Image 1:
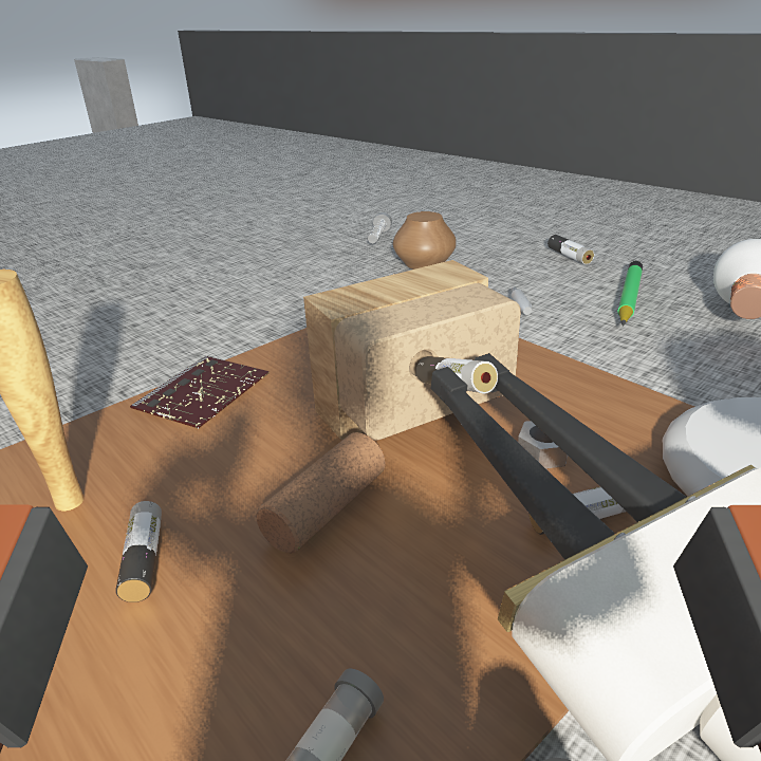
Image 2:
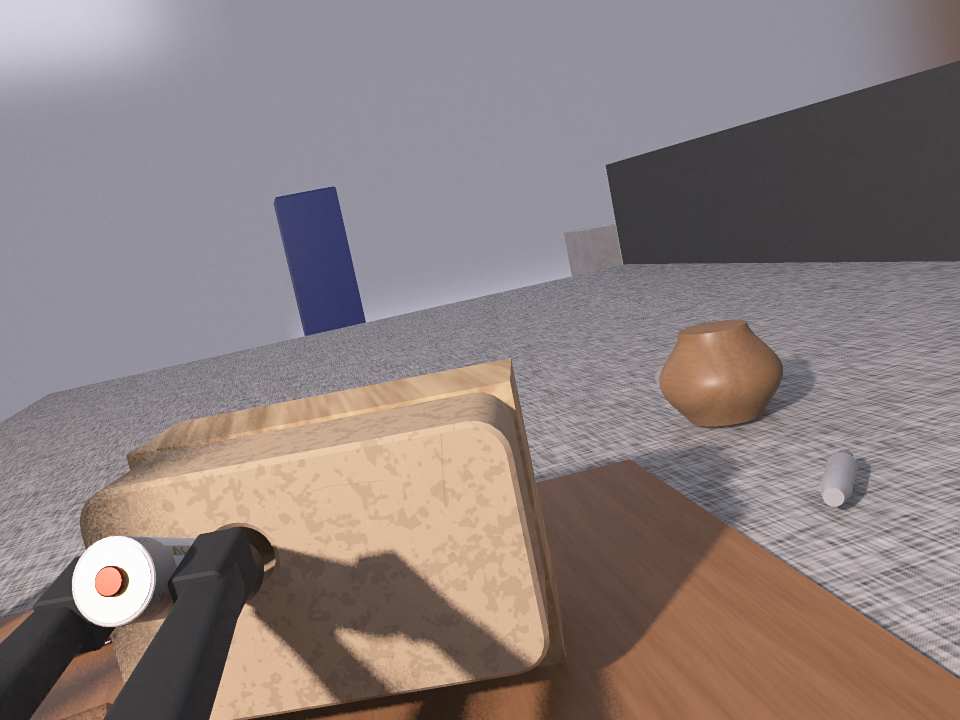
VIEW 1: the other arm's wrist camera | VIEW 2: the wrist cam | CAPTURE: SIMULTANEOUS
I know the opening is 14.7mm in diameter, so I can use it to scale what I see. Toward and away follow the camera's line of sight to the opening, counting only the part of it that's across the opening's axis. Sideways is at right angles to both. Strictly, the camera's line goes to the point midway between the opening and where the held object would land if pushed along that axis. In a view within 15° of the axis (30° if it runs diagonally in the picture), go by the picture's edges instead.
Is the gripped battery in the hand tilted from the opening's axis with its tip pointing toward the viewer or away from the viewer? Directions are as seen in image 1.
Away

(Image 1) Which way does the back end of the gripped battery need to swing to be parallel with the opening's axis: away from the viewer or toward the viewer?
Away

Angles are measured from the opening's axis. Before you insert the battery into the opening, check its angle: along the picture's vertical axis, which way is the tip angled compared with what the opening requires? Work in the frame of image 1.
Down

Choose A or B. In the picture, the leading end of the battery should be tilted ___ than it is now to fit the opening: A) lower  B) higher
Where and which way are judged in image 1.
B
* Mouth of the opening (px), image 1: [423, 364]
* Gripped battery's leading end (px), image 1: [428, 370]
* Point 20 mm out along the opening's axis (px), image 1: [445, 381]
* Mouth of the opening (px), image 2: [240, 560]
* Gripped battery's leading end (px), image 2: [232, 572]
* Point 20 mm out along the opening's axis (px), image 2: [209, 599]
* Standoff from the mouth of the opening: 5 mm
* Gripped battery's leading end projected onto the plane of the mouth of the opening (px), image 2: [240, 563]
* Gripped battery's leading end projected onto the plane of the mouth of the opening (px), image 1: [422, 366]

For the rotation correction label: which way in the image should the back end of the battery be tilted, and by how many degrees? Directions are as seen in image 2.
Right, 4°

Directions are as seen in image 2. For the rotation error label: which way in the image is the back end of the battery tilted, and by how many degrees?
Left, 4°

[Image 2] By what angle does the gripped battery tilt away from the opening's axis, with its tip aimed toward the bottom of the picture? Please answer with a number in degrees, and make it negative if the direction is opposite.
21

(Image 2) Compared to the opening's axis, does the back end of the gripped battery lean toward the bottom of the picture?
No
